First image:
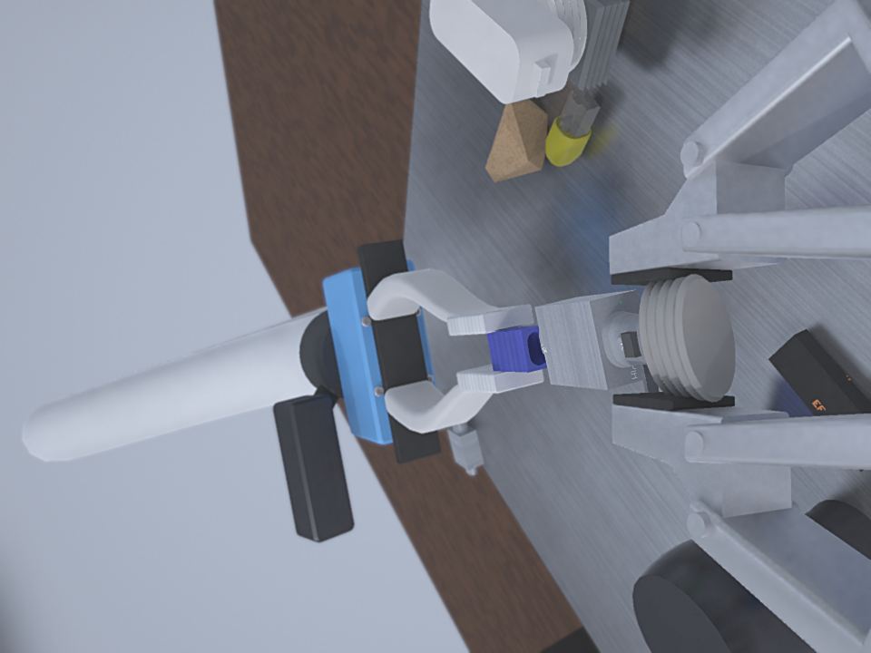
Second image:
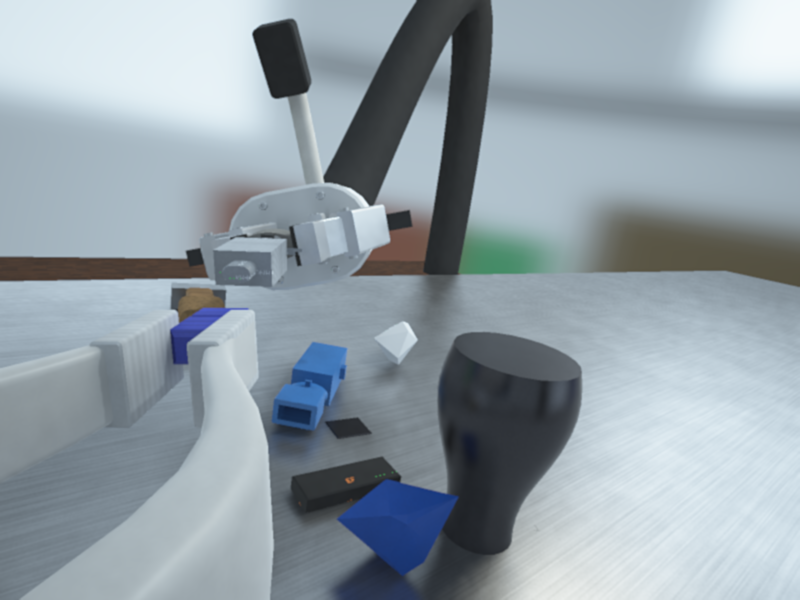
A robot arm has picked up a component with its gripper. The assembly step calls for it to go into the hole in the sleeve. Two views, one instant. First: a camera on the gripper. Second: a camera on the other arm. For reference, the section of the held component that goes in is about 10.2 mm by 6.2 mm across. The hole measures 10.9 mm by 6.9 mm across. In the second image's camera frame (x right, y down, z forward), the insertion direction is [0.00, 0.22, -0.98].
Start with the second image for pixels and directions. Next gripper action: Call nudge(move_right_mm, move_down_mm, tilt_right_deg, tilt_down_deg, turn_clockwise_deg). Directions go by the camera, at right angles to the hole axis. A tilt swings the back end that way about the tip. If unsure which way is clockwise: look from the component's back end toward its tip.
nudge(4.1, 11.0, 0, 4, 2)

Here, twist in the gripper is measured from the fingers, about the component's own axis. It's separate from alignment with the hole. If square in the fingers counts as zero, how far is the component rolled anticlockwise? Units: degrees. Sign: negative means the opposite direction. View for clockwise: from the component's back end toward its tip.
12
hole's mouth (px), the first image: (537, 348)
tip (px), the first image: (549, 340)
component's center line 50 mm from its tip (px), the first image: (660, 338)
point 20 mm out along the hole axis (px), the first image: (573, 347)
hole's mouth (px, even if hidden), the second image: (227, 322)
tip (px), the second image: (236, 274)
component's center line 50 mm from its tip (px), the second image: (269, 247)
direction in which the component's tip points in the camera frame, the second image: [0.00, 0.29, -0.96]
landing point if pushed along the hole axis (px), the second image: (211, 288)
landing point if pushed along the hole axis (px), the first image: (505, 342)

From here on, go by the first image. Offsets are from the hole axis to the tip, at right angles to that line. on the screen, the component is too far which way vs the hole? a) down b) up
b

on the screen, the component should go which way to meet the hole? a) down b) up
a
